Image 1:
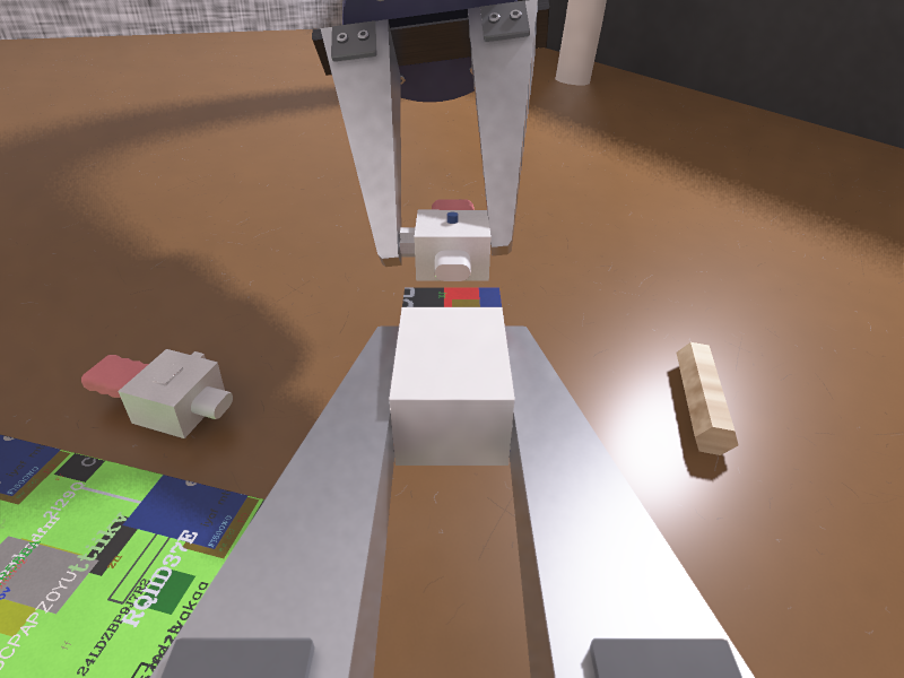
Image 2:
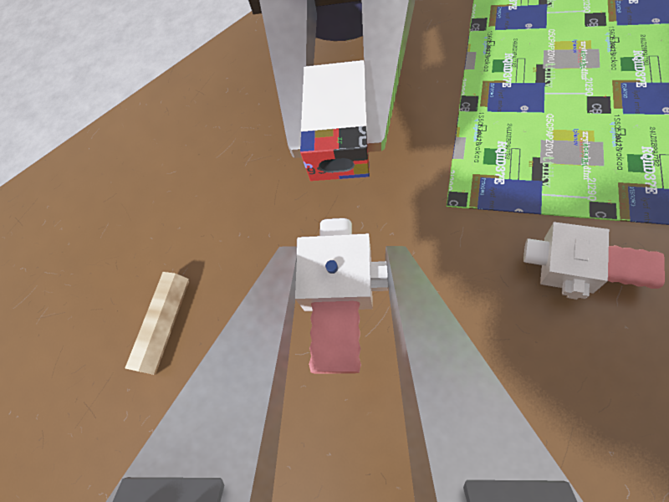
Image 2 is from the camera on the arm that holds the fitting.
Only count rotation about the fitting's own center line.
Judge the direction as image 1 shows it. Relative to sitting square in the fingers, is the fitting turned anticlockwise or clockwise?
clockwise
